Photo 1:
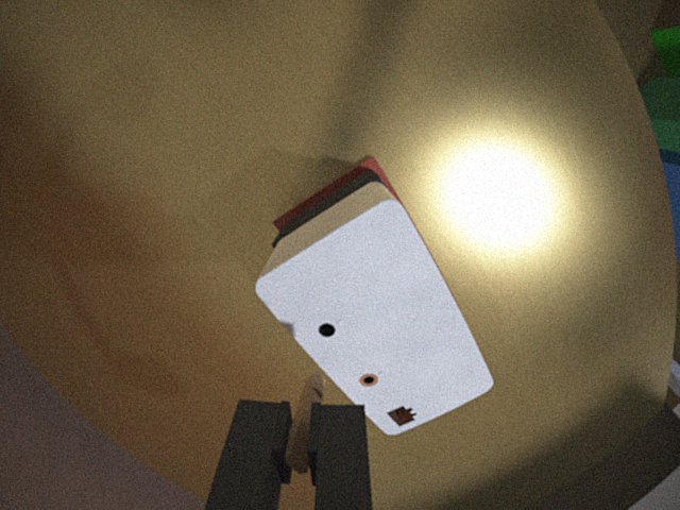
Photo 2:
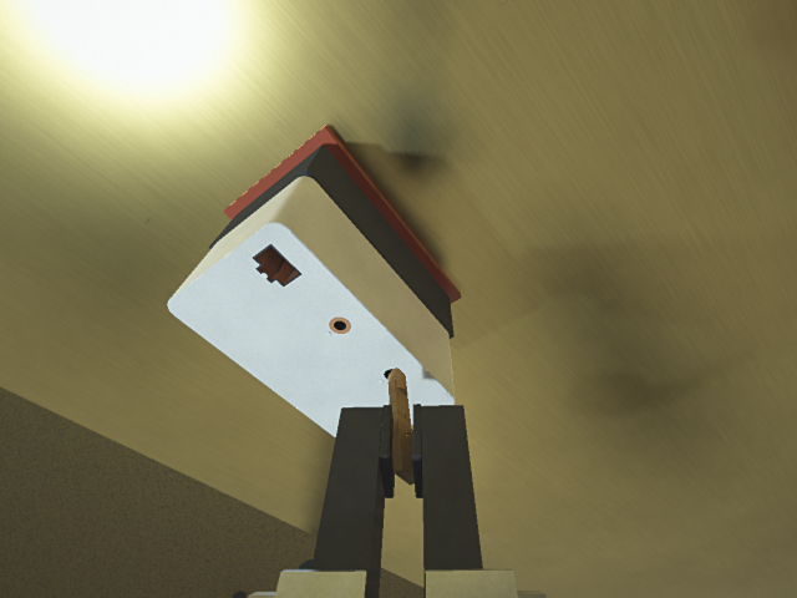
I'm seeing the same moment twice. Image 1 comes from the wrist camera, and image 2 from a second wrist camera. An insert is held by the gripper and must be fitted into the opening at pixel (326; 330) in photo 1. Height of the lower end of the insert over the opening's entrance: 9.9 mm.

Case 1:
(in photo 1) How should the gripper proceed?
Tilt the insert's rear end 6° right, pivoting on its tip. Shift the insert 1.8 mm right and 12.4 mm closer to the camera. Then guide it straight in.
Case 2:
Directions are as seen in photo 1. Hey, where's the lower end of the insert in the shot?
x=318, y=374
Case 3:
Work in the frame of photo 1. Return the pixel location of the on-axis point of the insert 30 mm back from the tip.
x=300, y=442
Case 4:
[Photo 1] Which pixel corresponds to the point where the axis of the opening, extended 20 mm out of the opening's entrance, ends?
x=324, y=368
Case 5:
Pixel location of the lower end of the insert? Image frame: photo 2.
x=396, y=370
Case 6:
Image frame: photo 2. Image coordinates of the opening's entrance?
x=391, y=374
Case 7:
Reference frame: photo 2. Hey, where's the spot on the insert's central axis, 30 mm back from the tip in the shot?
x=403, y=450
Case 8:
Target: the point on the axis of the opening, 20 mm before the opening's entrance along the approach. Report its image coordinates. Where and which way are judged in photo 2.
x=389, y=418
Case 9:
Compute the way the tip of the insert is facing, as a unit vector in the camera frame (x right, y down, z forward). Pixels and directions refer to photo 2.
[-0.09, -0.59, 0.80]
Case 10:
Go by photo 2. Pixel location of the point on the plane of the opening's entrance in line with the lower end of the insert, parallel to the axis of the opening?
x=397, y=350
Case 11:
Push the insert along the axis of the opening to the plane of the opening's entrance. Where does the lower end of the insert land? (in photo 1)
x=319, y=356
